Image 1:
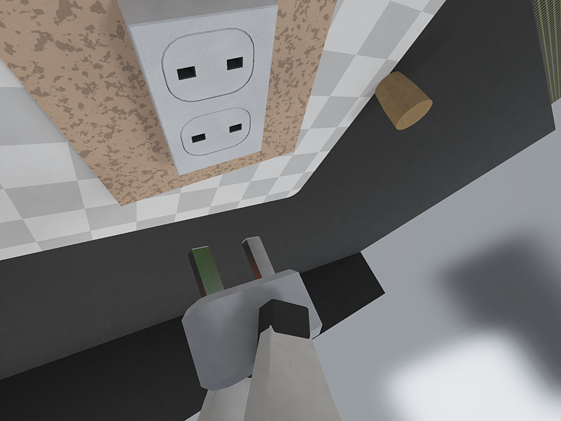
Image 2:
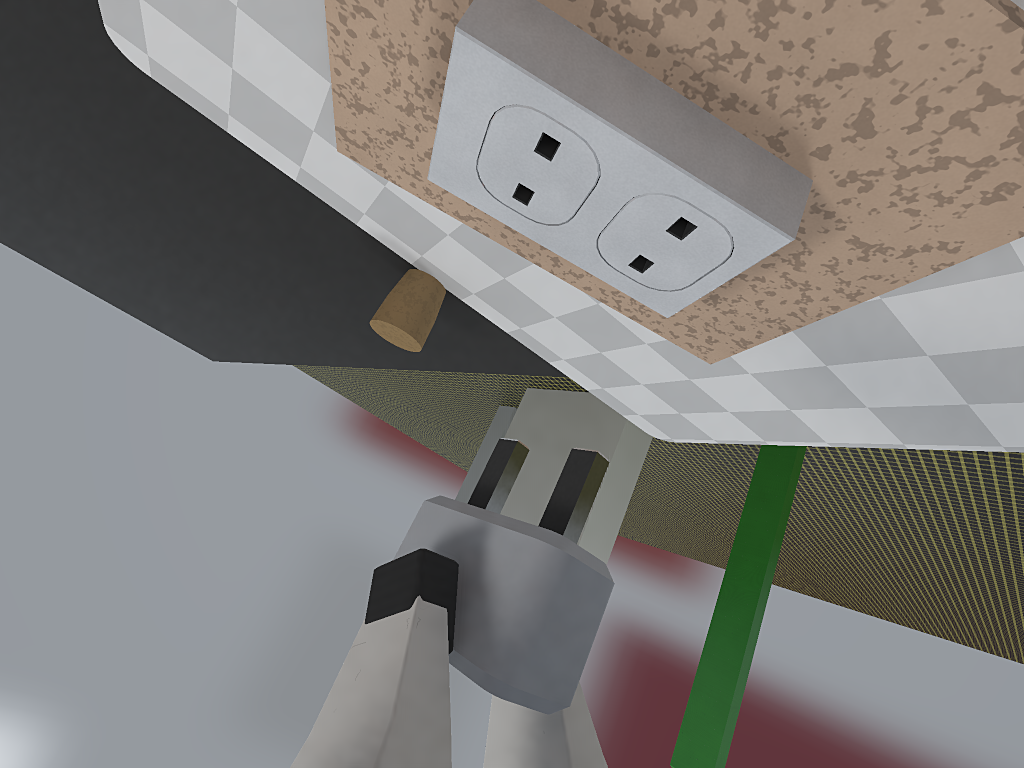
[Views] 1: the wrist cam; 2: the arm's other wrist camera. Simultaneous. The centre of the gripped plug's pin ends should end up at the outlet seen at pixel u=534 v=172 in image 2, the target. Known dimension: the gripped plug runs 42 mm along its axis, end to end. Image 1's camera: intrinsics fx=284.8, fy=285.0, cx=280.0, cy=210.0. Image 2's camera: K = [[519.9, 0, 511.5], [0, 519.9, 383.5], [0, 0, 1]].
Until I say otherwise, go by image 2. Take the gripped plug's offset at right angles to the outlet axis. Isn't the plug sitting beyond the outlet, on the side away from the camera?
No

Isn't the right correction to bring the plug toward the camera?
No

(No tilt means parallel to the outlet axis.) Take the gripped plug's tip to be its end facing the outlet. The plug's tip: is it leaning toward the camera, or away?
away

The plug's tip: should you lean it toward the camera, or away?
toward

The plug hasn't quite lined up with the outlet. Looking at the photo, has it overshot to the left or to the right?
It has overshot to the right.

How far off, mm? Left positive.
-31.6 mm
